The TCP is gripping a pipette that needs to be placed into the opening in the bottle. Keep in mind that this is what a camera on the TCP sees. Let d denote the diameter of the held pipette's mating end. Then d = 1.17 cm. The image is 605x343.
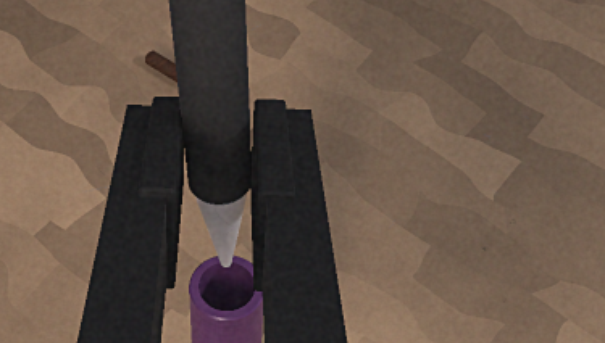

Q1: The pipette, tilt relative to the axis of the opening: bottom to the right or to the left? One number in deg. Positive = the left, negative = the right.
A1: -3

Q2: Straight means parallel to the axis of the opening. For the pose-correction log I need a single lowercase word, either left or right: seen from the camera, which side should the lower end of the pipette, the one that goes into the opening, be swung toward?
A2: left

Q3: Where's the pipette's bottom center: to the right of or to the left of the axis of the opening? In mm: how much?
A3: Left, 0.2 mm

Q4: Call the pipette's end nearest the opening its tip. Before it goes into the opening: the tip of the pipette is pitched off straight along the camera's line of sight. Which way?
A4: Toward the lens

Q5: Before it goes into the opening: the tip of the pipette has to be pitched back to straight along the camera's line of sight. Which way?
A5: Away from the lens

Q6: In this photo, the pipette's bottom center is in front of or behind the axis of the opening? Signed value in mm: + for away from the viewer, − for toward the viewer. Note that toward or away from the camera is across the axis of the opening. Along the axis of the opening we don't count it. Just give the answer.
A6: 0.1
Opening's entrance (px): (226, 286)
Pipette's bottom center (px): (226, 262)
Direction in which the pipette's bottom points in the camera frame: [0.05, 0.70, 0.71]
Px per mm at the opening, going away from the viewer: 3.8

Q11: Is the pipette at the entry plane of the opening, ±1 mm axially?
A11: No
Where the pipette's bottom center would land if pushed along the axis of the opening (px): (226, 285)
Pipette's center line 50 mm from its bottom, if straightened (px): (226, 115)
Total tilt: 7 deg
